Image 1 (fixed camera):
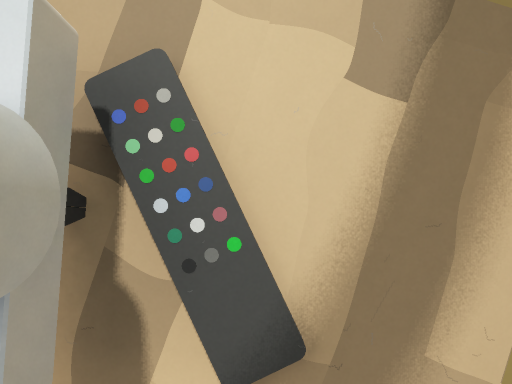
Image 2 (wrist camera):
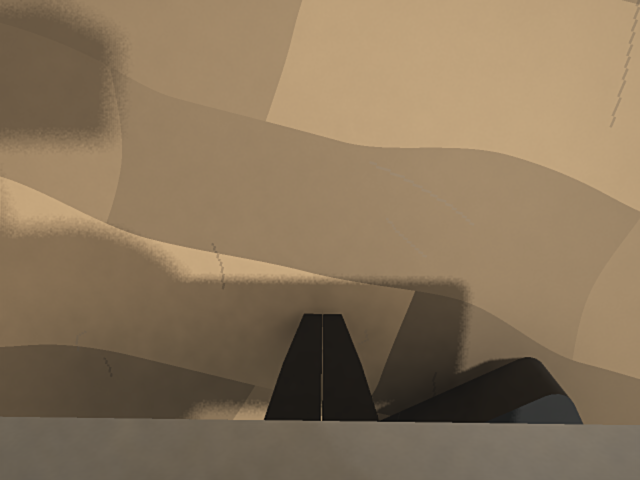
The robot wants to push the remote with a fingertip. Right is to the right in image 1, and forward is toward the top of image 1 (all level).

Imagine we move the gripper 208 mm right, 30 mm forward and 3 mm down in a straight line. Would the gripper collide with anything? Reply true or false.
true
